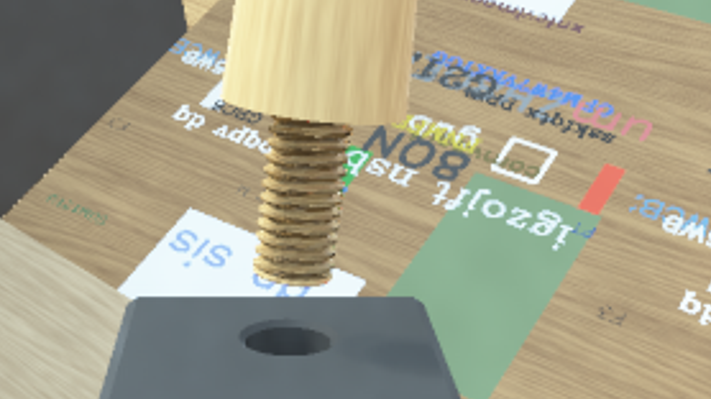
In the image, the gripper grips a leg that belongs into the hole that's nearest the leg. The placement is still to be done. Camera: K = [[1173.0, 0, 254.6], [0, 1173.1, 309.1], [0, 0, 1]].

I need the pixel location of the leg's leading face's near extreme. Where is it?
(292, 287)
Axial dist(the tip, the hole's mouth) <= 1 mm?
No
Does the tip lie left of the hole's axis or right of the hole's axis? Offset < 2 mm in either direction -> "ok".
ok
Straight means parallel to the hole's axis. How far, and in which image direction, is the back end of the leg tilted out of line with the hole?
6° to the right
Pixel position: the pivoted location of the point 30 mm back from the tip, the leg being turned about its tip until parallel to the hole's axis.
(295, 18)
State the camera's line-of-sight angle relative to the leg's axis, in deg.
74°
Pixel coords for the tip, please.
(292, 275)
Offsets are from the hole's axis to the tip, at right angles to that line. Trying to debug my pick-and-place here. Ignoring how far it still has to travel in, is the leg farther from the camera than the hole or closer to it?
Closer
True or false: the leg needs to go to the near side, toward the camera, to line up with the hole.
False
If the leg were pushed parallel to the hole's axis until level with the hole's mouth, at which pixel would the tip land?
(291, 342)
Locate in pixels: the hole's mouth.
(288, 336)
